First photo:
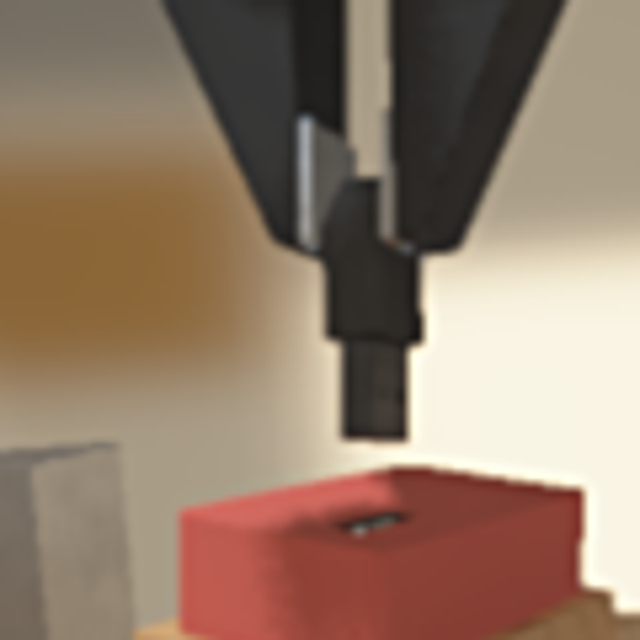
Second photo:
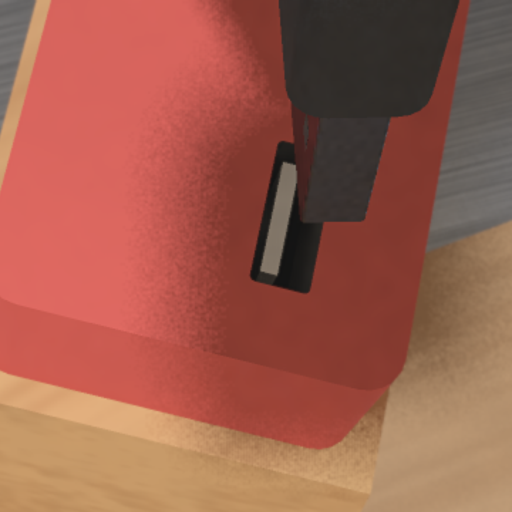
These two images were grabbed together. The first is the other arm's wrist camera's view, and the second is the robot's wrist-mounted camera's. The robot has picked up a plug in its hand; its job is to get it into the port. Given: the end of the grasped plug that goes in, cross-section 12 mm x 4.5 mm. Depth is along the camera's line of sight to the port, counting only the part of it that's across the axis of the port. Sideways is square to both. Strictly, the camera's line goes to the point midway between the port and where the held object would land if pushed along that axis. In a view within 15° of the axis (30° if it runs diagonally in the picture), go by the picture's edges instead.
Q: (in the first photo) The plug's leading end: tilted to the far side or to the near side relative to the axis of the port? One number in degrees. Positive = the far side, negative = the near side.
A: -12

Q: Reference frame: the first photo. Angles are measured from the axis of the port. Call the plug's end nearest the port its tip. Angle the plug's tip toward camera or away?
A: away

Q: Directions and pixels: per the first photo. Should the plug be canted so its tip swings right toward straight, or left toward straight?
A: Left

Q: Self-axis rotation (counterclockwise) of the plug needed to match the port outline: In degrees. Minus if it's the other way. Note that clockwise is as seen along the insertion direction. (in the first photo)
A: -13
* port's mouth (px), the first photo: [374, 521]
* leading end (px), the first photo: [376, 442]
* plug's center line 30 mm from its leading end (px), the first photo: [373, 199]
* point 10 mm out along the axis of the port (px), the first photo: [376, 441]
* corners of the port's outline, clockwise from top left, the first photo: [327, 527], [388, 511], [419, 516], [360, 532]
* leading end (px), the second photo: [326, 153]
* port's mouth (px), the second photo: [293, 216]
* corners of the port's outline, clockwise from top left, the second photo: [278, 139], [337, 154], [309, 295], [248, 279]
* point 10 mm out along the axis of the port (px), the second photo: [326, 151]
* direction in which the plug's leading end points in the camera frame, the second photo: [0.01, 0.39, 0.92]
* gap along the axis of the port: 0.0098 m
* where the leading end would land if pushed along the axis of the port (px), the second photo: [293, 217]
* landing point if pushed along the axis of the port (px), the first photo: [374, 521]

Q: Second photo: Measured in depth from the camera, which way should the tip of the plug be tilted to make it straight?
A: Away from the camera

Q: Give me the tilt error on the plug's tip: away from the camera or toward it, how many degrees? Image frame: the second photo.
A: Toward the camera, 6°
